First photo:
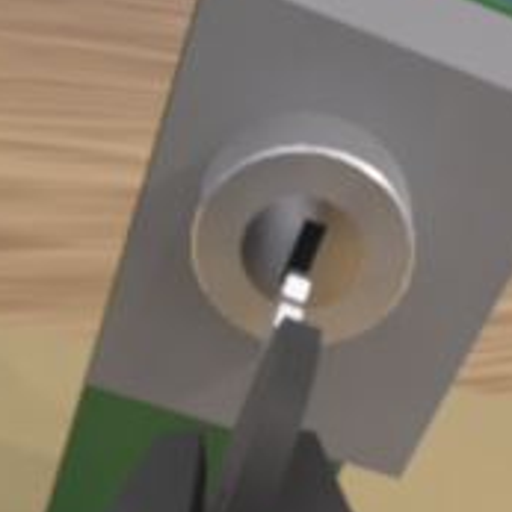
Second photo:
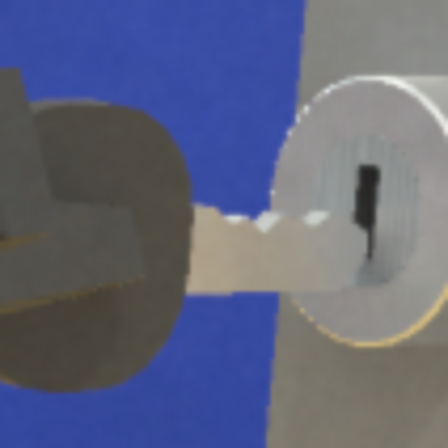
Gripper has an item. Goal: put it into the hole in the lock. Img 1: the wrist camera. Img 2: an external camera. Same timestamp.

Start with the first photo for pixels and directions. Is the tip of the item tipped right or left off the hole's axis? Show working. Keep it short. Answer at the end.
Tip at (295, 280)
30 mm back along its center line: (257, 430)
If it were straight, that would be at (284, 438)
The difference has a component of 27.5 px left
At about 10.73 px/mm, that's 27.5 / 10.73 = 2.6 mm
Its back end leans asin(2.6 / 30) = 5° that way, so its tip points right
Final answer: Right
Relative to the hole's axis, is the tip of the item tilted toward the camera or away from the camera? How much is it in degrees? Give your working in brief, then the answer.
If it were straight, the item would be seen about 29° from end-on
It's seen about 28° from end-on
Its back end leans 29 - 28 = 1° toward the camera, so its tip points away from the camera
Final answer: Away, 1 deg
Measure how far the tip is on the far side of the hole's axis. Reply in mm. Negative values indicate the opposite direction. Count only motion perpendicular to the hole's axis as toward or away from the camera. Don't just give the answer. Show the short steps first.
The first photo: tip at (295, 280), hole at (303, 254)
The second photo: tip at (358, 245), hole at (365, 211)
Let g be the gap along the axis, d the offset away from the first photo's camera, and s the offset to the right in the first photo
s ≈ -0.7 mm
In the first photo it looks 3.0 mm out along the axis: 0.47 g + 0.88 d + 0.01 s = 3.0
In the second photo it looks 0.6 mm out along the axis: 0.66 g - 0.13 d - 0.74 s = 0.6
Solving: g = 0.7 mm, d = 3.0 mm
Final answer: +3.0
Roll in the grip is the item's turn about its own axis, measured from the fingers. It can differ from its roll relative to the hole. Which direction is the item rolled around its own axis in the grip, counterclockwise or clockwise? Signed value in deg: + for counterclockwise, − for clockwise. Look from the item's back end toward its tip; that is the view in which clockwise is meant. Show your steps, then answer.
Across its tip, its midline runs from (285, 276) to (304, 284)
Square in the fingers, that would run from (284, 280) to (305, 281)
So it's rolled about 22° clockwise
Final answer: -22
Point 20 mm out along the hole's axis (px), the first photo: (297, 350)
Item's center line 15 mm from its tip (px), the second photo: (240, 245)
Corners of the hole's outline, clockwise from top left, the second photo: (358, 163), (381, 166), (372, 260), (350, 256)
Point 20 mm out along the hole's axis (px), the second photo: (219, 213)
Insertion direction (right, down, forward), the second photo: [0.70, -0.14, 0.70]
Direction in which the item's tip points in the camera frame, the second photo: [0.76, -0.12, 0.64]
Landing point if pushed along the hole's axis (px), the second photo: (363, 245)
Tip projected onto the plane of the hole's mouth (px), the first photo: (295, 277)
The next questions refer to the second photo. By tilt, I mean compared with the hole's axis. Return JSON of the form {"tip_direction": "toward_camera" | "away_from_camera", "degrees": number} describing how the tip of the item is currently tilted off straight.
{"tip_direction": "toward_camera", "degrees": 5}
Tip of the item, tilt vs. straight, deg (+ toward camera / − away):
5°
